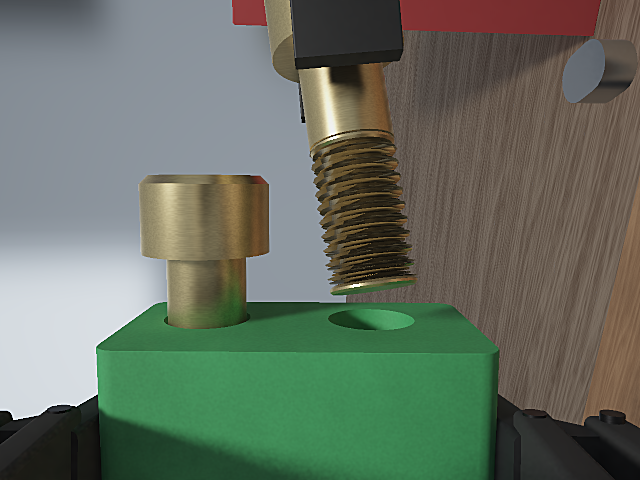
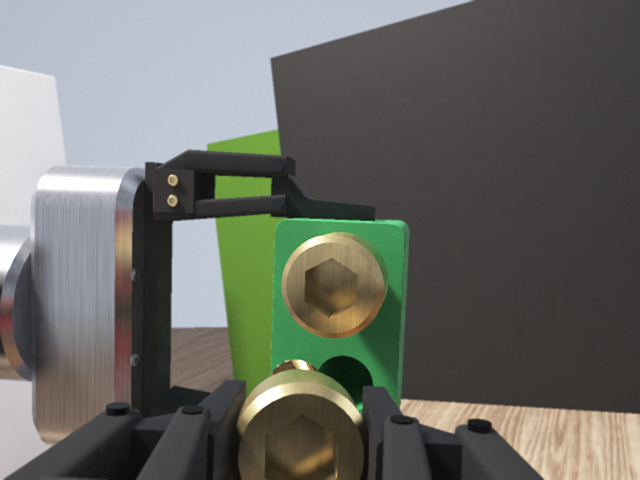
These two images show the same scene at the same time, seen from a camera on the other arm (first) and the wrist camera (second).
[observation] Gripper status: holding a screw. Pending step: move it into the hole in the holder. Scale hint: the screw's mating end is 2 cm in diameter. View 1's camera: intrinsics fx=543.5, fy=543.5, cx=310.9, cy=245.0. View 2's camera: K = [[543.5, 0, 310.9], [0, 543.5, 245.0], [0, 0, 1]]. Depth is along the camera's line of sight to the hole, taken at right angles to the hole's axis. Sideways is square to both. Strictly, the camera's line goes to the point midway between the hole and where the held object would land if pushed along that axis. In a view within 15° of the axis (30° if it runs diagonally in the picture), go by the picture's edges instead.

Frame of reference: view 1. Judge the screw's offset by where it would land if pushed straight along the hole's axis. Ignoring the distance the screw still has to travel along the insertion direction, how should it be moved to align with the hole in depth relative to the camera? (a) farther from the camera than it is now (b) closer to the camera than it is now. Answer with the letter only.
a

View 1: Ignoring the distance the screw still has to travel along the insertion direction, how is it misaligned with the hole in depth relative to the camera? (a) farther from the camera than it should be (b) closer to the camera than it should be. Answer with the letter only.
b

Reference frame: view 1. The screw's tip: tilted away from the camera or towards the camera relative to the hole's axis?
Towards

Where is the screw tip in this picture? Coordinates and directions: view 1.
(373, 289)

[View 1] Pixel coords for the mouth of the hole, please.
(370, 318)

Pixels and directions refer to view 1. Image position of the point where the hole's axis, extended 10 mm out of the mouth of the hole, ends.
(371, 279)

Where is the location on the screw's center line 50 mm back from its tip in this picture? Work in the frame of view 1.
(341, 75)

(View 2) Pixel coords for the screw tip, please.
(295, 386)

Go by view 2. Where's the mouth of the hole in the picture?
(343, 384)

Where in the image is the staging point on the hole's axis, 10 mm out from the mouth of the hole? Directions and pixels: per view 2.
(339, 393)

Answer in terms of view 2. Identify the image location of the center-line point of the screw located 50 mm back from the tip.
(298, 426)

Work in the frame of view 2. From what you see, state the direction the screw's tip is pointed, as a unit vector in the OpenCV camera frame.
[-0.05, 0.06, 1.00]

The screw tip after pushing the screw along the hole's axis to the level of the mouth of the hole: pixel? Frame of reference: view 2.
(302, 377)

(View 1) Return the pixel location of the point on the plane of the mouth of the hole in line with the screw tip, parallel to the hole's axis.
(373, 336)

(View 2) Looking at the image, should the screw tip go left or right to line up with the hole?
Right

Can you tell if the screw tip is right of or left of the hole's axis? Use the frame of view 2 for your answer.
Left
